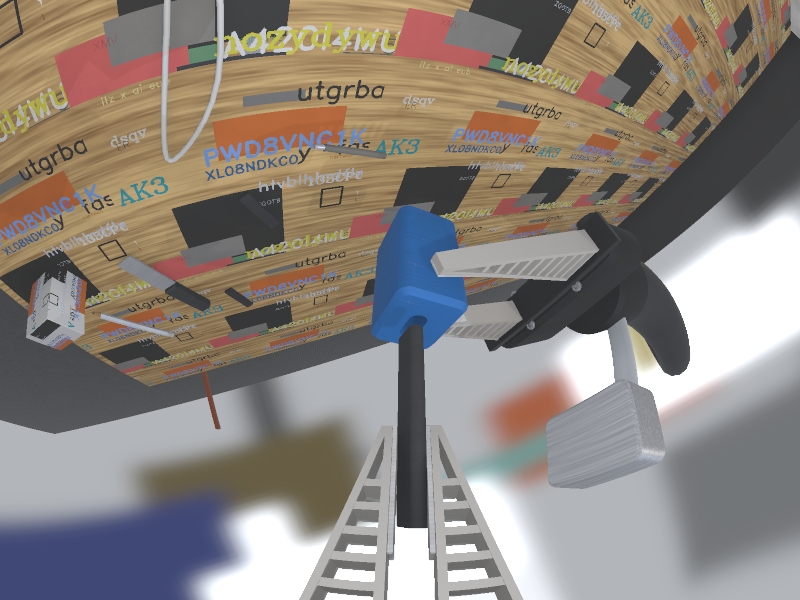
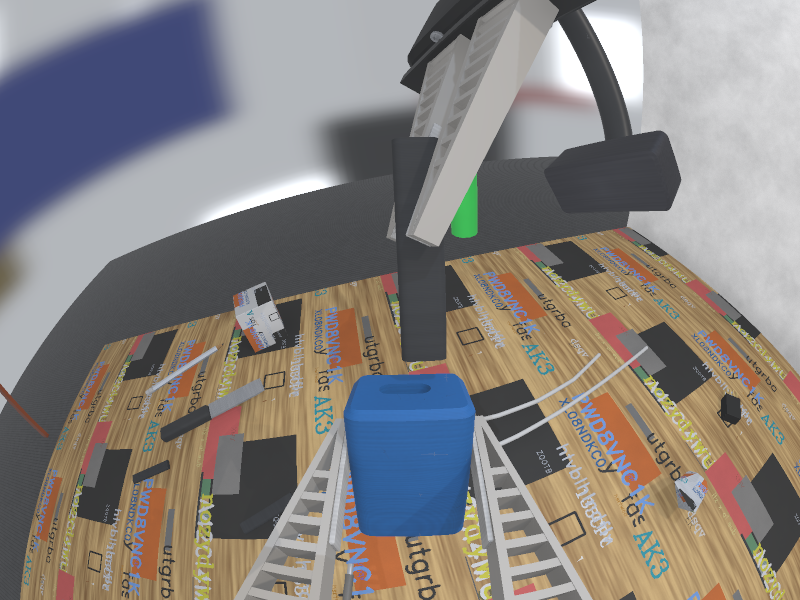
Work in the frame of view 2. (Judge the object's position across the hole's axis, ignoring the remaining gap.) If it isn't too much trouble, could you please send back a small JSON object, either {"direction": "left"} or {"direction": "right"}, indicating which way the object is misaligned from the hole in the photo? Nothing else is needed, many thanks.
{"direction": "right"}

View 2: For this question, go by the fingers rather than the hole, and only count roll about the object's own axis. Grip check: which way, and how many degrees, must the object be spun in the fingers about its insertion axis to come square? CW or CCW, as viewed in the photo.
CCW 24°

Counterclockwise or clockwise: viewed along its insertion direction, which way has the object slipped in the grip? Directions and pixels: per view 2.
It has slipped clockwise in the grip.

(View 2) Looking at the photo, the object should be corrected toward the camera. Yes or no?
Yes
